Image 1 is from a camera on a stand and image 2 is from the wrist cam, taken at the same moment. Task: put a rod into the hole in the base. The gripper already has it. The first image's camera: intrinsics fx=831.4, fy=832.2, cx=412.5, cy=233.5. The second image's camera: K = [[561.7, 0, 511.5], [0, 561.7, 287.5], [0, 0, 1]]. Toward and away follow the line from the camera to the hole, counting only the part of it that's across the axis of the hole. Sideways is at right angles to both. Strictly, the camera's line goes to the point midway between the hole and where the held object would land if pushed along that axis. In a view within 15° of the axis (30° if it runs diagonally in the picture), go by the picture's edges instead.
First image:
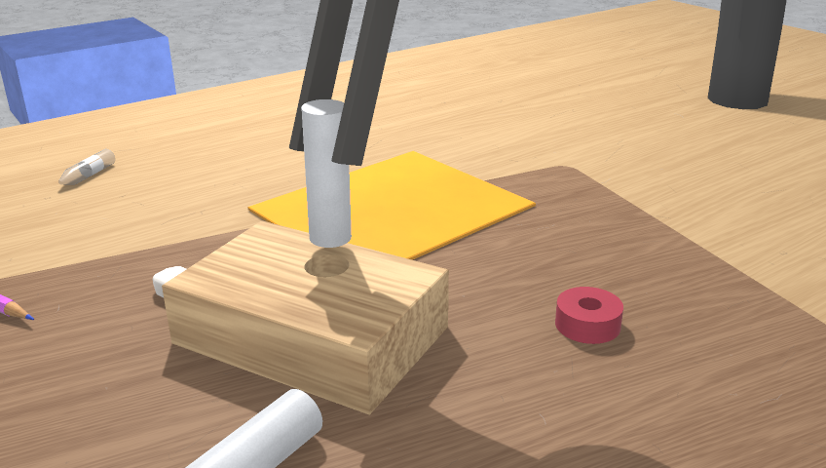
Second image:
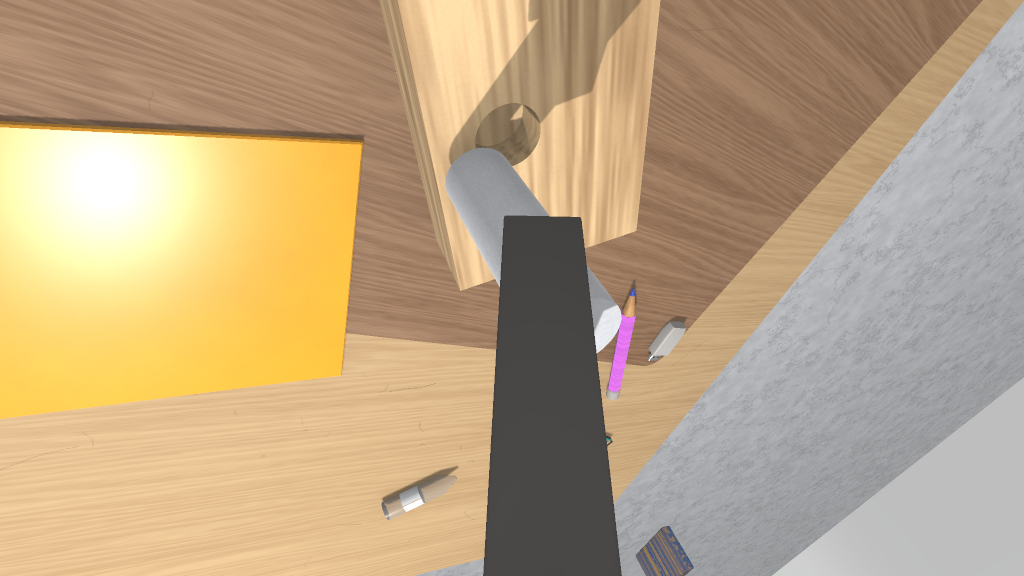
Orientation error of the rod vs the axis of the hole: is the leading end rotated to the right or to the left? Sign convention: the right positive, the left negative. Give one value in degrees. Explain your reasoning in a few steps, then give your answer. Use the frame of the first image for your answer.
Leading end at [330, 237]
50 mm back along its center line: [326, 142]
If it were straight, that would be at [324, 141]
The difference has a component of 1.5 px to the right
At about 2.17 px/mm, that's 1.5 / 2.17 = 0.7 mm
Its back end leans asin(0.7 / 50) = 1° that way, so its leading end points to the left
=> -1
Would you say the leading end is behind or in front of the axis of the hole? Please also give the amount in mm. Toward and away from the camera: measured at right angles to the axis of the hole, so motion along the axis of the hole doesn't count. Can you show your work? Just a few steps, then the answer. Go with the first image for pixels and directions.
The first image: leading end at [330, 237], hole at [326, 265]
The second image: leading end at [478, 179], hole at [508, 136]
Let g be the gap along the axis, d the offset away from the first image's camera, and s the offset to the right in the first image
s ≈ 2.6 mm
In the first image it looks 13.8 mm out along the axis: 0.87 g + 0.5 d = 13.8
In the second image it looks -14.7 mm across the axis (right is positive): -0.99 d - 0.14 s = -14.7
Solving: g = 7.5 mm, d = 14.5 mm
=> Behind, 14.5 mm
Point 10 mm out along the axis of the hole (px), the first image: [325, 247]
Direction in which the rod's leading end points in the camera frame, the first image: [-0.01, 0.88, 0.48]
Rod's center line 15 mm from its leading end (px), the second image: [496, 206]
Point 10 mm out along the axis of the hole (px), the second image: [520, 153]
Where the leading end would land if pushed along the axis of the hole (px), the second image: [470, 166]
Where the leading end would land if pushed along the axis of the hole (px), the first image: [331, 250]
